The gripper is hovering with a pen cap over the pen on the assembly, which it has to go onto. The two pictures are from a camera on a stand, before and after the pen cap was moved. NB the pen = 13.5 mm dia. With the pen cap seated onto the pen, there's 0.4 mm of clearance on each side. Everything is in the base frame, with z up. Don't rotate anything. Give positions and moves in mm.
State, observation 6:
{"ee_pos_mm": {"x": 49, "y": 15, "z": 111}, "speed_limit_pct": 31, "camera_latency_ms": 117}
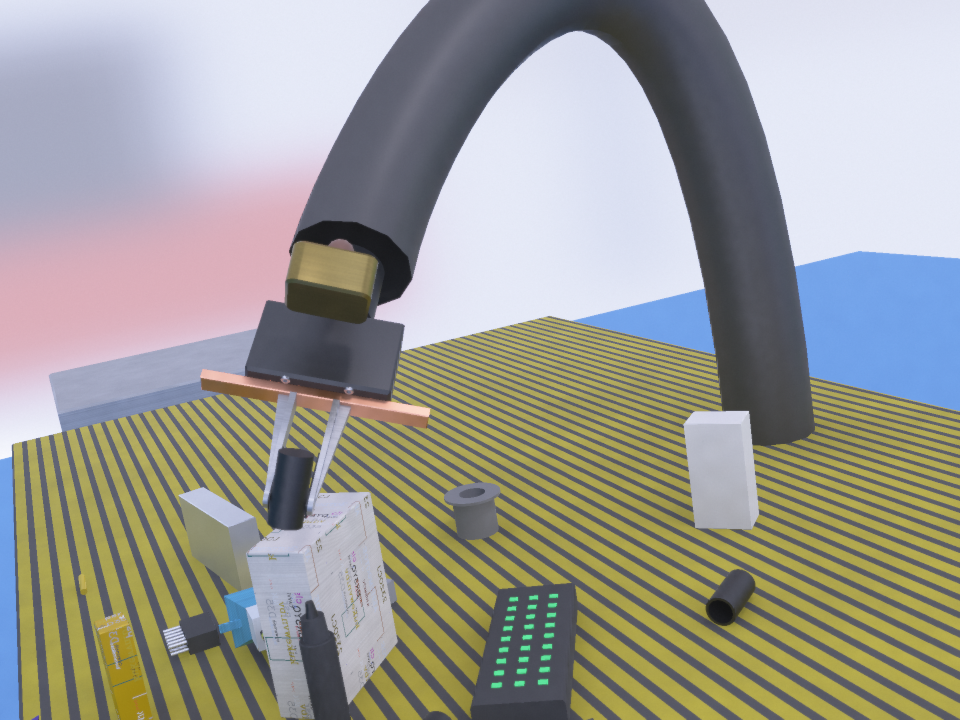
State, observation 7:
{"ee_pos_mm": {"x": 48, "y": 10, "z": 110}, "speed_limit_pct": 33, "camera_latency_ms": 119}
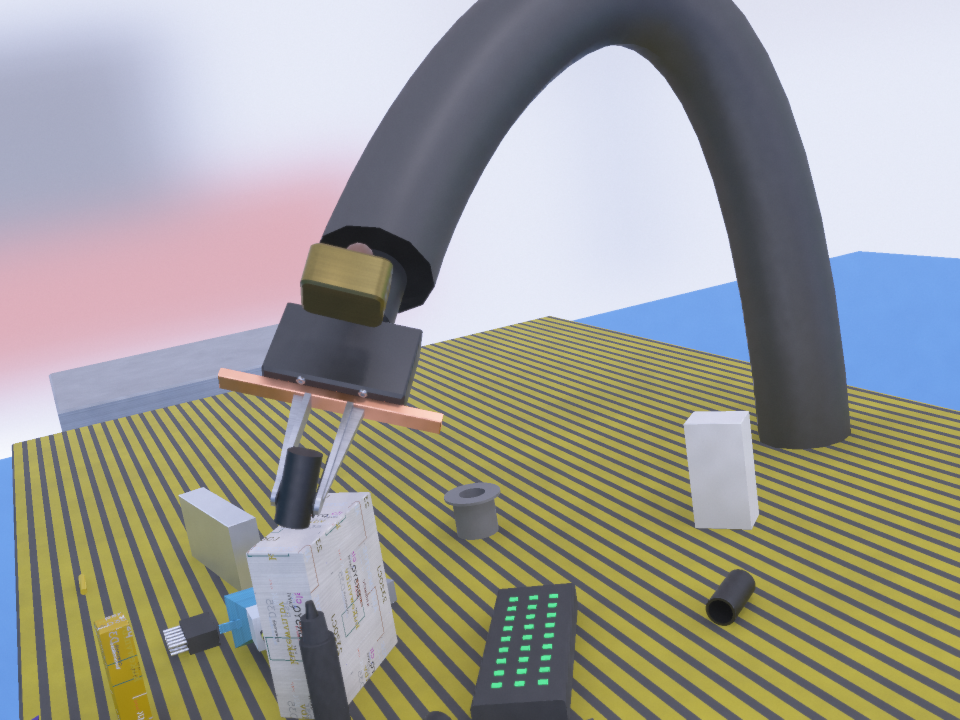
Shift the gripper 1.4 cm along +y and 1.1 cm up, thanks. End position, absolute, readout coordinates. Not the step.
{"x": 48, "y": 24, "z": 121}
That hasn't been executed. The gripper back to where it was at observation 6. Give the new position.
{"x": 49, "y": 15, "z": 111}
